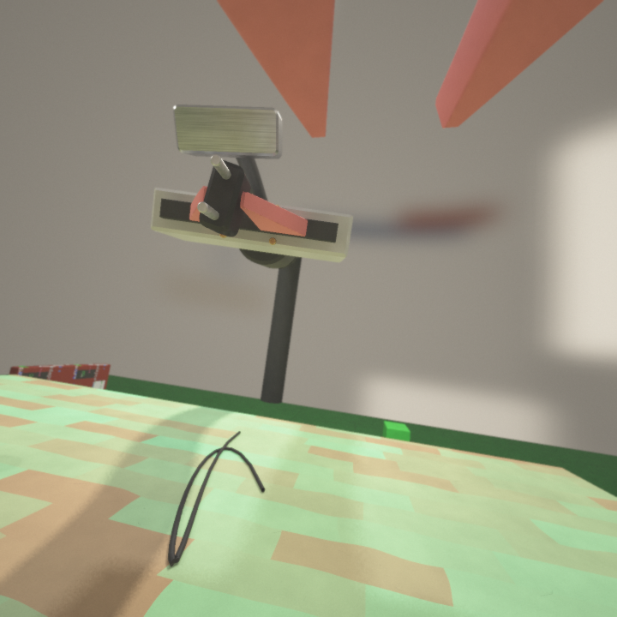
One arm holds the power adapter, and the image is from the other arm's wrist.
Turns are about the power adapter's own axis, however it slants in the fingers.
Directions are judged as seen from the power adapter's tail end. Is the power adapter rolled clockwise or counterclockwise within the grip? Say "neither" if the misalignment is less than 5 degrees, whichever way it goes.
Counterclockwise

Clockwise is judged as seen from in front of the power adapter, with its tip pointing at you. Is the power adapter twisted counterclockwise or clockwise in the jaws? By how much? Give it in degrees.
Clockwise, 10 degrees

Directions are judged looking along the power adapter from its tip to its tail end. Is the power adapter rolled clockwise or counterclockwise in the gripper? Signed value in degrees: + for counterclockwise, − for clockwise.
-10
